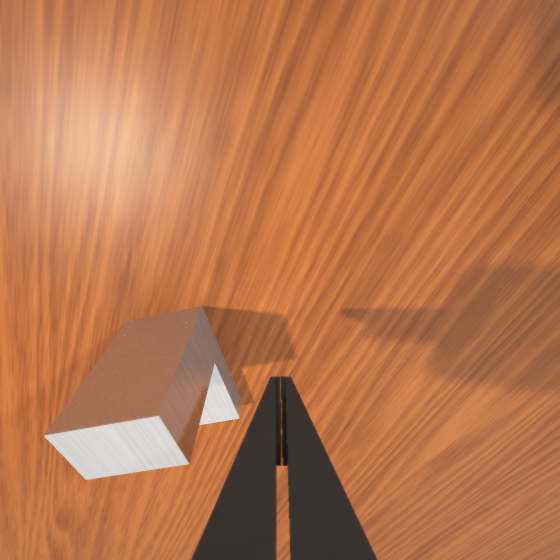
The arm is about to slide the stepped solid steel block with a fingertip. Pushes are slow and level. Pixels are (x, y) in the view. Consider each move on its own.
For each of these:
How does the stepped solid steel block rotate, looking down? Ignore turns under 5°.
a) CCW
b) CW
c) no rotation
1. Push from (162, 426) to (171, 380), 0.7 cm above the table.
a
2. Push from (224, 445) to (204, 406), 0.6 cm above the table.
c
